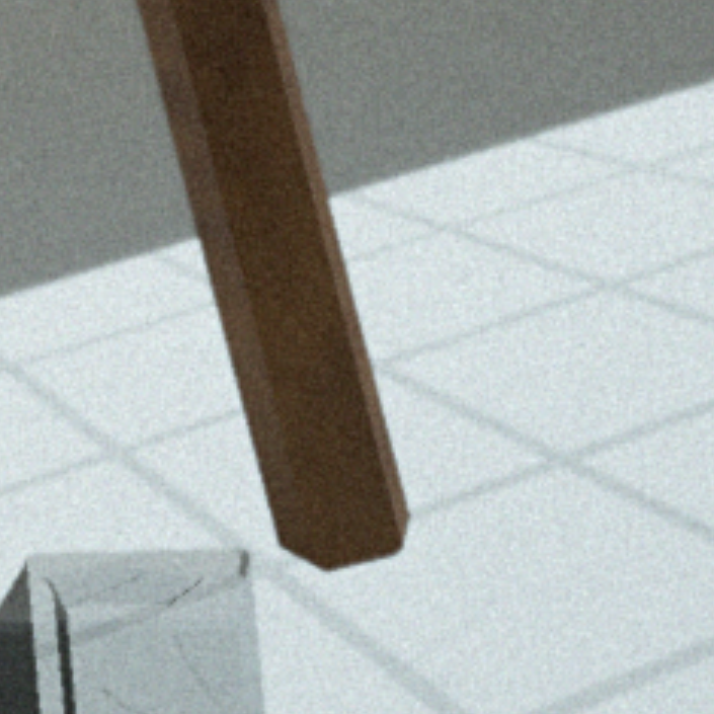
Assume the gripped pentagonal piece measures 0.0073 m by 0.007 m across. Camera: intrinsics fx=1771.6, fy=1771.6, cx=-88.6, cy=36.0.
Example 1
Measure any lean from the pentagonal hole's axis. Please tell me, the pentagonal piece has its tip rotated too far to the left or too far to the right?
Too far to the right.
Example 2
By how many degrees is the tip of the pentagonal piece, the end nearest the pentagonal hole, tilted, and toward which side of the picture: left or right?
9° to the right
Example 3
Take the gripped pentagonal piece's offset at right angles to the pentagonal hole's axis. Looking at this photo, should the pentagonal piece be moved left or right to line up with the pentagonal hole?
It should be moved left.
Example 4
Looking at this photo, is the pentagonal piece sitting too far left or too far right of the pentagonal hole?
It's sitting too far right.
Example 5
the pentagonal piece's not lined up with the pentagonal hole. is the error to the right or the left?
to the right
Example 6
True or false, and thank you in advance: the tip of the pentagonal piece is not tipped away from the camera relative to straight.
False
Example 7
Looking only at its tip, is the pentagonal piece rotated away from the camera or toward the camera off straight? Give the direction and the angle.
Away from the camera, 6°
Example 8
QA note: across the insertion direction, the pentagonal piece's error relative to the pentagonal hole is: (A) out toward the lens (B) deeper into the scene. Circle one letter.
B
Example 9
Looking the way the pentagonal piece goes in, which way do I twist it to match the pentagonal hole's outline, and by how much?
Clockwise, 10°
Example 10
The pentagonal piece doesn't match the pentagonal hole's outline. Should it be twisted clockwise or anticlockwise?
clockwise
